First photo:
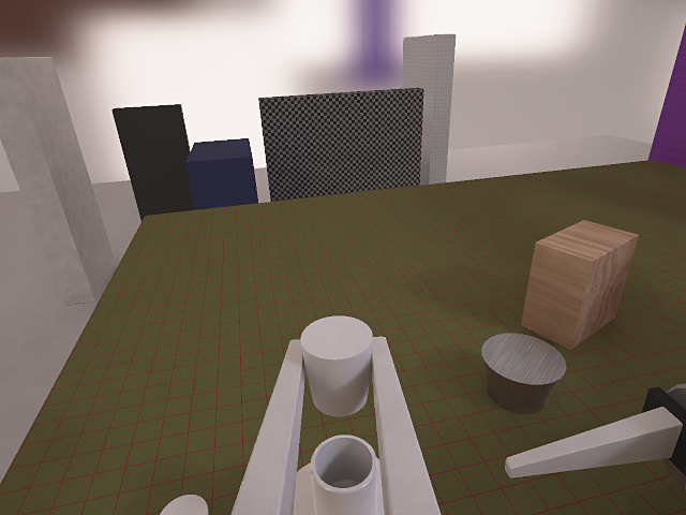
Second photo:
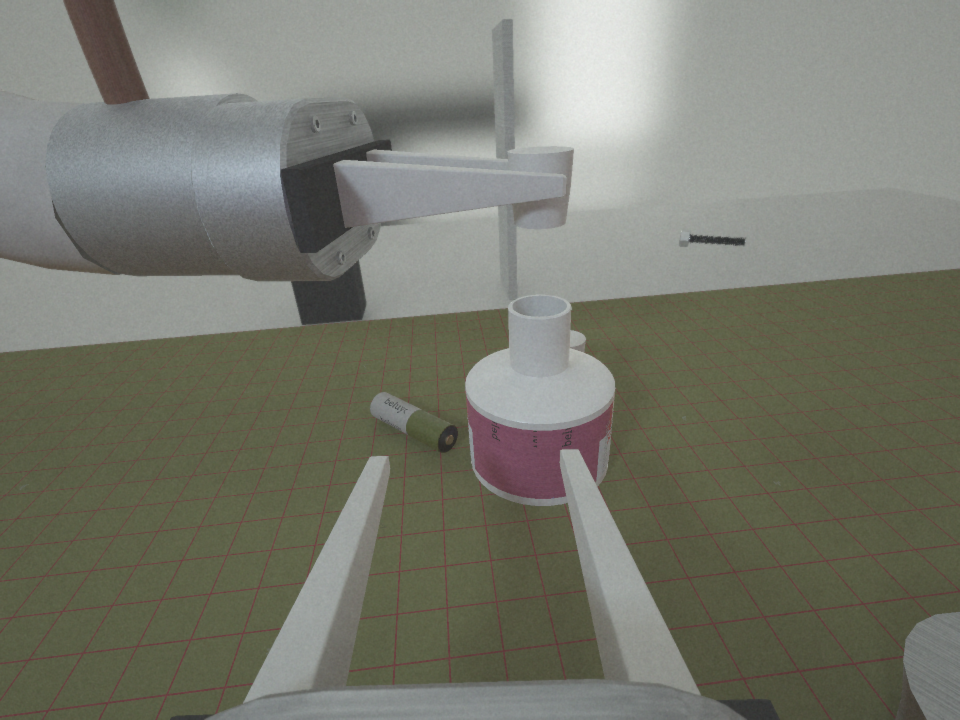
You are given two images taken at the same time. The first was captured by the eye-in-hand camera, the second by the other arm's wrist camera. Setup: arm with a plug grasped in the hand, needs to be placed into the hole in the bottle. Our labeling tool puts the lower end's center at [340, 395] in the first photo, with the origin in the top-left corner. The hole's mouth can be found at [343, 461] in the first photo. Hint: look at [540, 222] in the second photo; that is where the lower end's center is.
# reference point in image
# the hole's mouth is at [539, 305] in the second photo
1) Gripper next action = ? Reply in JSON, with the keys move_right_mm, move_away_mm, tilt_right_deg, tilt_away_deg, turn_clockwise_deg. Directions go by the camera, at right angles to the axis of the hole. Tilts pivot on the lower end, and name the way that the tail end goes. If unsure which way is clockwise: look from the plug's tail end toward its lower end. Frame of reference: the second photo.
{"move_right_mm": 0.0, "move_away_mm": 0.0, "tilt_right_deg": 0, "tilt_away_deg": 0, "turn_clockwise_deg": 0}
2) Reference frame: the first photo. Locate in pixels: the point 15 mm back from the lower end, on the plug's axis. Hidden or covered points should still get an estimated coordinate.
[338, 360]
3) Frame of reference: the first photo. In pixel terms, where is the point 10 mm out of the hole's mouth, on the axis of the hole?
[342, 442]
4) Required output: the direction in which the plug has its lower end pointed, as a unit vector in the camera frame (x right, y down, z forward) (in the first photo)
[0.04, 0.90, 0.44]
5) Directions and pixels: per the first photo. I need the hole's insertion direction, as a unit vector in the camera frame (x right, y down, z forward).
[0.04, 0.90, 0.44]
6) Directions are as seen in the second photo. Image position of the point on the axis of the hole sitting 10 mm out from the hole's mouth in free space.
[539, 281]
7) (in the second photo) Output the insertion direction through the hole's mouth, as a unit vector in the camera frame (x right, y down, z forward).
[0.05, 0.88, 0.48]
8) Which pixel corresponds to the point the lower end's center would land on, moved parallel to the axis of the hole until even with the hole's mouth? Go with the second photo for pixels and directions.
[539, 305]
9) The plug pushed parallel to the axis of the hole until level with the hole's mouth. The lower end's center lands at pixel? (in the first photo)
[343, 461]
